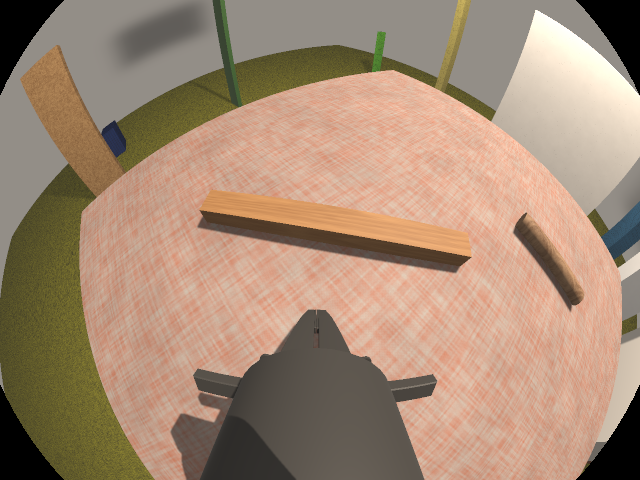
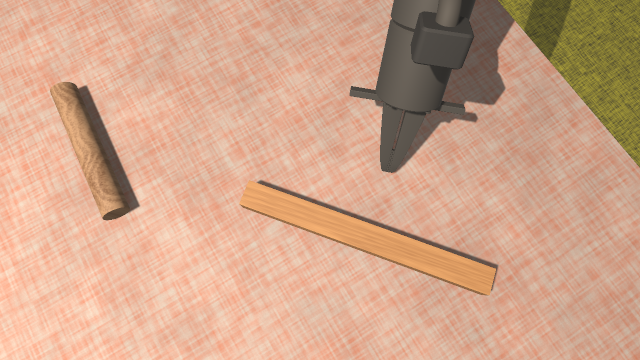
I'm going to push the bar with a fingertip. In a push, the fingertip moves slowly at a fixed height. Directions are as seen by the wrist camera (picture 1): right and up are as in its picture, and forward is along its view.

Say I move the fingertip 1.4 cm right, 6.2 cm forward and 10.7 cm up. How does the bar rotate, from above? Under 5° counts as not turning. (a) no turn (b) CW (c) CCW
b
